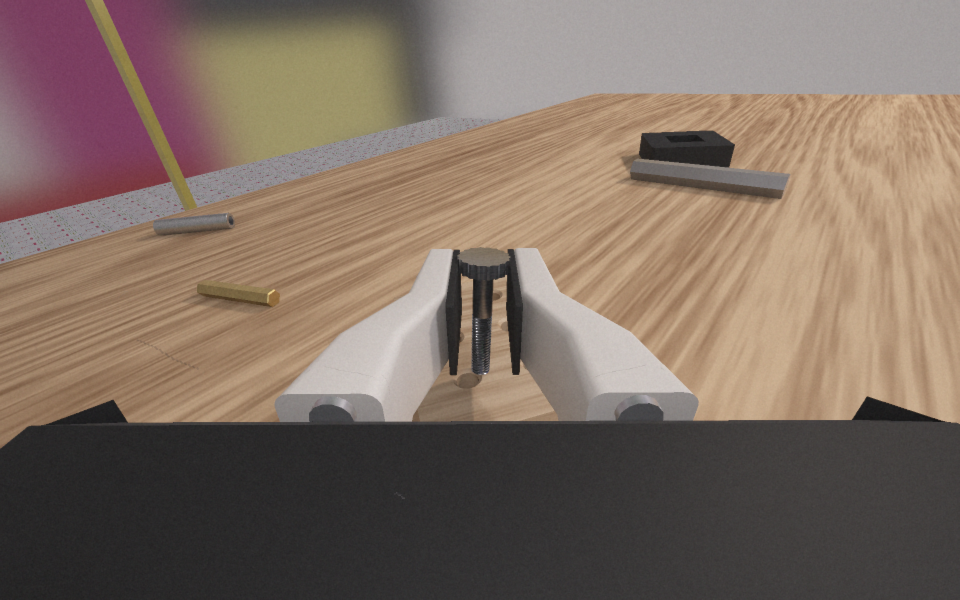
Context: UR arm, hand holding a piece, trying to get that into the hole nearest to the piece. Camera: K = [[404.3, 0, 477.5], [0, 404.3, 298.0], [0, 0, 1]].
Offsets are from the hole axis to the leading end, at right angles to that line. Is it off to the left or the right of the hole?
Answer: right
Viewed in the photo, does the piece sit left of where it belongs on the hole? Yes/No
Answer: No
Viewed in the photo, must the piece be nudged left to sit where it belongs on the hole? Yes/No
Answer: Yes
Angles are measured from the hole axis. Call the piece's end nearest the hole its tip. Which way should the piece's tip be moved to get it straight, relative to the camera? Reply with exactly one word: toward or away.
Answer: away
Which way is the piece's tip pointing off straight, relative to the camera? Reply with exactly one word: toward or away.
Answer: toward
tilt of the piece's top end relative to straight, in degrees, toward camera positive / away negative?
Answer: -5°
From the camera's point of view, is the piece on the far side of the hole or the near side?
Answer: The far side
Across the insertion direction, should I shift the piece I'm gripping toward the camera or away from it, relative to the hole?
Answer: I should shift it toward the camera.
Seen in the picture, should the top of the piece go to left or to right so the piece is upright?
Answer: left
